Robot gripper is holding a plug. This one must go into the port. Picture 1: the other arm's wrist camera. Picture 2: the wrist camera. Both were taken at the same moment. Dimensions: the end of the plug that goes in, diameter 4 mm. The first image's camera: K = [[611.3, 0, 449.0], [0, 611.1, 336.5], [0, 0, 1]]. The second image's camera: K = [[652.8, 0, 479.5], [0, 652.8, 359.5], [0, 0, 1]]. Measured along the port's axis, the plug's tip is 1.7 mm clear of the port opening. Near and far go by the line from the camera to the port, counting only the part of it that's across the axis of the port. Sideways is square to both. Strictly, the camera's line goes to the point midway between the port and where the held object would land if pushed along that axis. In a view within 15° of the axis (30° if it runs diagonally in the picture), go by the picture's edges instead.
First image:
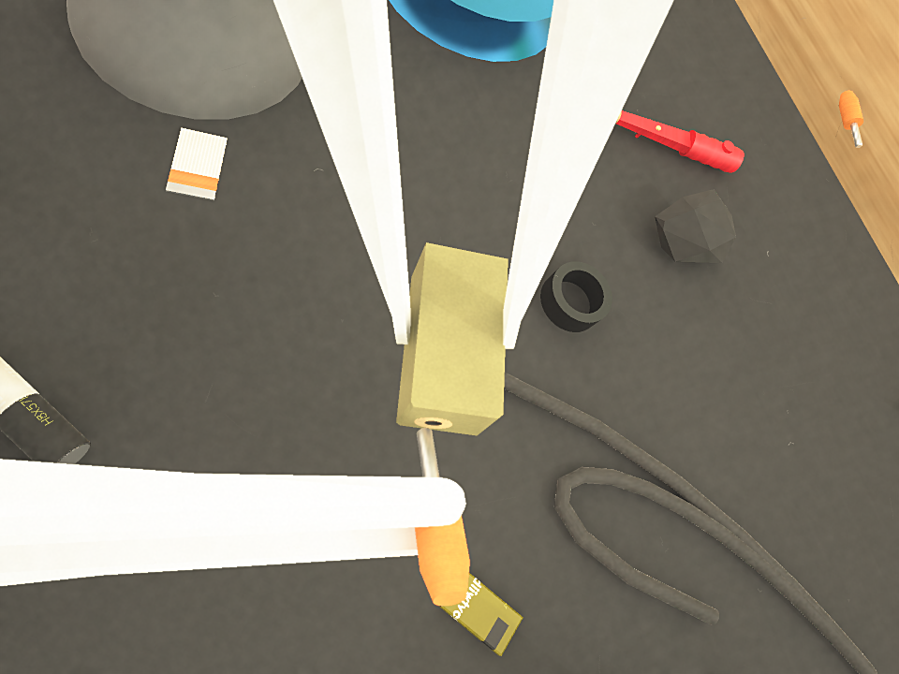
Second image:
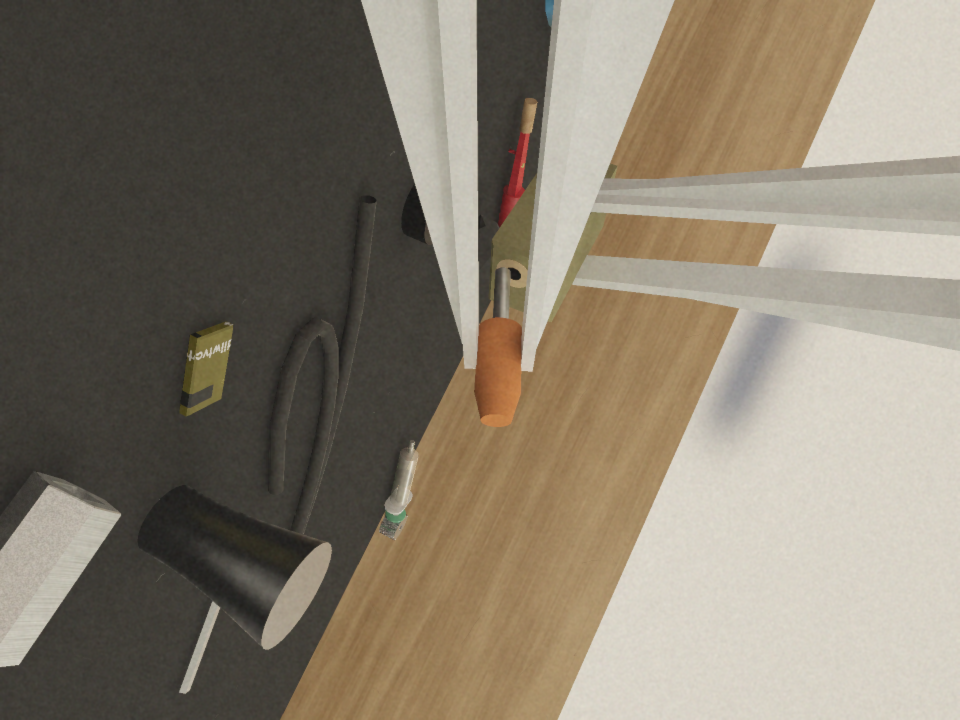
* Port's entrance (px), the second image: (513, 273)
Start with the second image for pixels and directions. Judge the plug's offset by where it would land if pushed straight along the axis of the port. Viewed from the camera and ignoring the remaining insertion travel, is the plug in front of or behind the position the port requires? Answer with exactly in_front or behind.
in_front
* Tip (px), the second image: (502, 270)
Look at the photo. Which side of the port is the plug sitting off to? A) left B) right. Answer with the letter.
A
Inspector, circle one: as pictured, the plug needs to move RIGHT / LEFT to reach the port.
Right
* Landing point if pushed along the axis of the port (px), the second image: (505, 266)
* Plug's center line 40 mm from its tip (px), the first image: (448, 587)
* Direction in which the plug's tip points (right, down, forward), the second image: [0.05, -0.87, 0.49]
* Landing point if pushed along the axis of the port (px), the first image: (424, 424)
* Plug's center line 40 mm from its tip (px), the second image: (496, 411)
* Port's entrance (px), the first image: (433, 423)
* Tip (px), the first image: (424, 431)
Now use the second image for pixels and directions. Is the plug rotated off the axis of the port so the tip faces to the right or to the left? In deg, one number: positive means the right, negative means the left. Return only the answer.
-24
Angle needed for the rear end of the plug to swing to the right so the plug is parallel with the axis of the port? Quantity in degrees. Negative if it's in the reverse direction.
-24
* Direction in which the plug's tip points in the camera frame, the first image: [-0.15, -0.71, 0.69]
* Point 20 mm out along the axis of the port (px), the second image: (480, 327)
